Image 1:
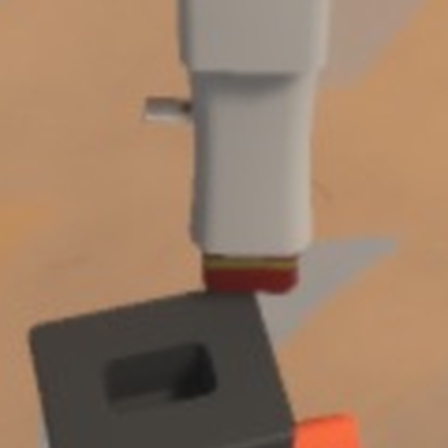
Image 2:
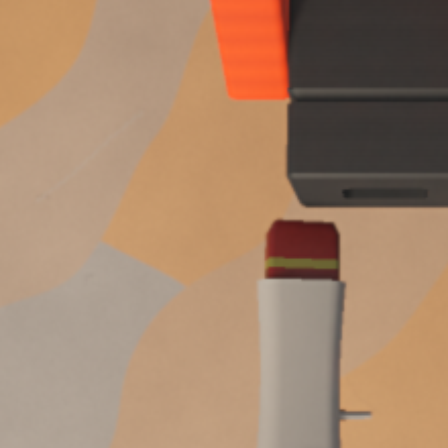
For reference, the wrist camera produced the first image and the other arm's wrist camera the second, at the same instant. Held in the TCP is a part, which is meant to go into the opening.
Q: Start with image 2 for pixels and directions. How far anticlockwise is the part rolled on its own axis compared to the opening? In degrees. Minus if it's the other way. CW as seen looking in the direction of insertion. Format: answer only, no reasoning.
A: -16

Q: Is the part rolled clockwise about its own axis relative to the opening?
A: Yes

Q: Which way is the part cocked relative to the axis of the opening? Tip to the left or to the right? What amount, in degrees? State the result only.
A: 0 degrees

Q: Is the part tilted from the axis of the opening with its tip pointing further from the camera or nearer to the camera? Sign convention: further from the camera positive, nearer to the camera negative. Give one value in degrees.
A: 0

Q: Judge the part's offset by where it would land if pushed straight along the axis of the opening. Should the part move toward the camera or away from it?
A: toward

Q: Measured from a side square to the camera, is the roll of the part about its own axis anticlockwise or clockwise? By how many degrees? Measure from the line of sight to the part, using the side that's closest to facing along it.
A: 10 degrees clockwise
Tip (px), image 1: [250, 276]
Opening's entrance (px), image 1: [159, 377]
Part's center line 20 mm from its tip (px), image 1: [251, 135]
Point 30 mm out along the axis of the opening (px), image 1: [143, 164]
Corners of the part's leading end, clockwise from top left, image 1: [211, 259], [289, 260], [289, 294], [209, 292]
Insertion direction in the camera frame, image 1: [-0.01, 0.60, 0.80]
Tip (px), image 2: [302, 223]
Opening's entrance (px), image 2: [385, 193]
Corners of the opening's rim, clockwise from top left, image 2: [341, 188], [429, 188], [427, 198], [343, 198]
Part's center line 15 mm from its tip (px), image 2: [300, 347]
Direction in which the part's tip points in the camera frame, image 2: [0.00, -0.99, 0.15]
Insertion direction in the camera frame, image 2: [0.00, -0.99, 0.15]
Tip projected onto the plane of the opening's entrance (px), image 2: [303, 206]
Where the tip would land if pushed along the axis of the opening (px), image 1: [249, 289]
